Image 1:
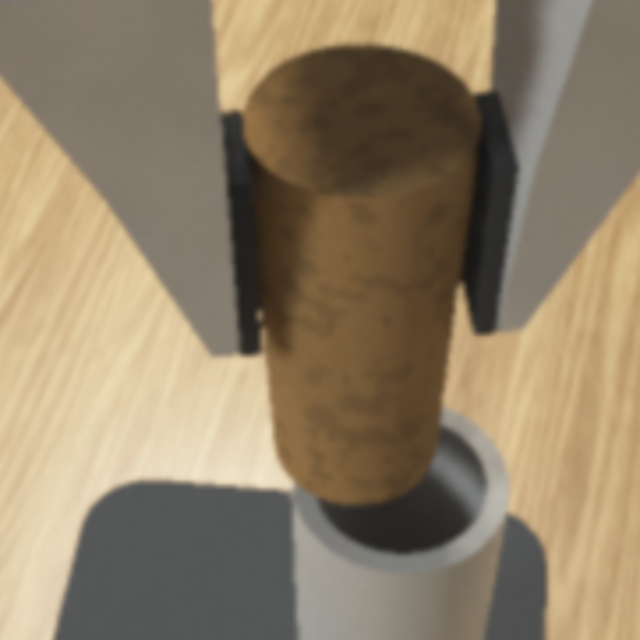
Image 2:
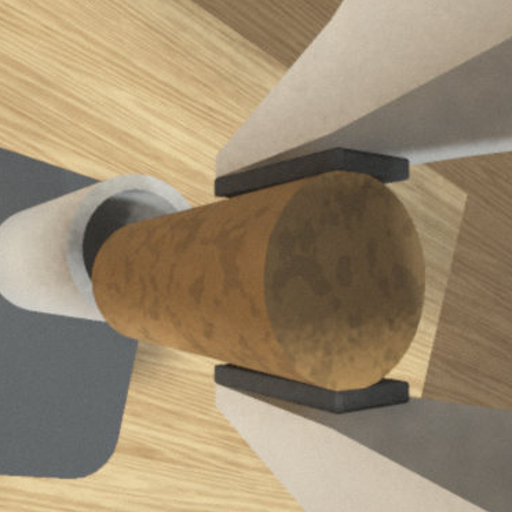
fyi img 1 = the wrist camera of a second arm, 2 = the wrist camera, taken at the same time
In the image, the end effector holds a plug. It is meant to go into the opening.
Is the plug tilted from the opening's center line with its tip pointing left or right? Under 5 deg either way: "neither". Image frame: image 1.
neither

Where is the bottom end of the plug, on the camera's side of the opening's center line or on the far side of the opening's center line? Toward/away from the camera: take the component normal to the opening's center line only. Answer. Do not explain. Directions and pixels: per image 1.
Far side

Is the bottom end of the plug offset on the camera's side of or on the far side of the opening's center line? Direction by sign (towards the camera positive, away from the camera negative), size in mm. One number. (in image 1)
-0.9

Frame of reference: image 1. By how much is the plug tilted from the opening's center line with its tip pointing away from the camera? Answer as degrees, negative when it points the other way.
-1
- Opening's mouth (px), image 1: (400, 482)
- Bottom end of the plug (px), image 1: (355, 438)
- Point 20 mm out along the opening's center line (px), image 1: (408, 372)
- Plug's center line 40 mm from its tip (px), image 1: (360, 167)
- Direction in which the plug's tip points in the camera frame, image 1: [0.00, 0.57, 0.82]
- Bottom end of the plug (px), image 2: (148, 280)
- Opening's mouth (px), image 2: (140, 249)
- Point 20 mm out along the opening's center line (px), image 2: (199, 244)
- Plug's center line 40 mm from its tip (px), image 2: (312, 280)
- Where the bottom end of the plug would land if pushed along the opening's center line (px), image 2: (130, 280)
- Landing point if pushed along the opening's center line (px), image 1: (354, 474)

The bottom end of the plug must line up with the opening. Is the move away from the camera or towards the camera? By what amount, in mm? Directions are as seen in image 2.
Away, 2.2 mm

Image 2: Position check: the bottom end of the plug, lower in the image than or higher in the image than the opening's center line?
Lower
